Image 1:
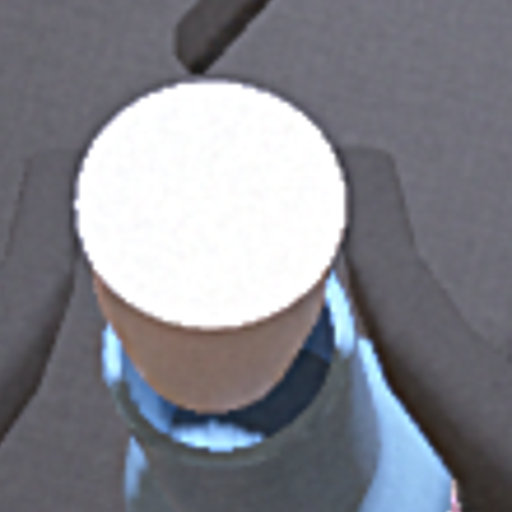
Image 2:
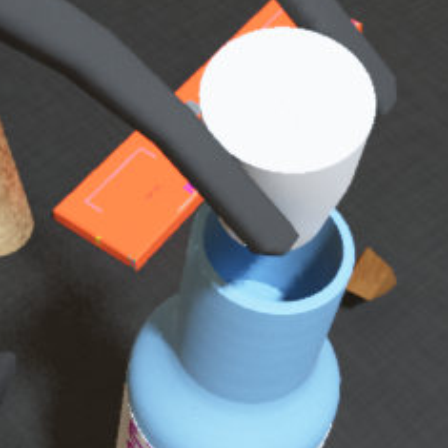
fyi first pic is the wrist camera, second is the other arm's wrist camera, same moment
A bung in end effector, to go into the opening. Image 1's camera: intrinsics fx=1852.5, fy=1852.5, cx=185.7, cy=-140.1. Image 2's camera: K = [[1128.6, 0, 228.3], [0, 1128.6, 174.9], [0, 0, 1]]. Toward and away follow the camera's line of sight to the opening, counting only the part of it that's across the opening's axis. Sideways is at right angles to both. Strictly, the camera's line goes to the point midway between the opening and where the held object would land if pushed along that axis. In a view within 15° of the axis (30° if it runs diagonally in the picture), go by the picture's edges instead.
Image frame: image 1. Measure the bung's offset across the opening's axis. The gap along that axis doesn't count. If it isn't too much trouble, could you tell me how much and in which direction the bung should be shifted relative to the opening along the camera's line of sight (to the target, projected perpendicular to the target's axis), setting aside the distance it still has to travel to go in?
1.6 mm away from the camera
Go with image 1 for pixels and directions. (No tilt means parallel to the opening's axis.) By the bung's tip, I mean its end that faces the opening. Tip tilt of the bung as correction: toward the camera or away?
As correction, the tip should be tilted 4° toward the camera.
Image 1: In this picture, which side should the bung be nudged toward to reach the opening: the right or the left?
It should be nudged toward the right.
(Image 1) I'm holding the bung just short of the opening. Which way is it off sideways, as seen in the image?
Left.
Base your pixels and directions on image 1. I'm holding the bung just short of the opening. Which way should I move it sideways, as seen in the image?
Right.
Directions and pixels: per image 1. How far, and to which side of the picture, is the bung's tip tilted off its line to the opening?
9° to the left
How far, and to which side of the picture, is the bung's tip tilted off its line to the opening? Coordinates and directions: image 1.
9° to the left
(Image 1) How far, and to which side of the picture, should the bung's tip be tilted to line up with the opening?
9° to the right
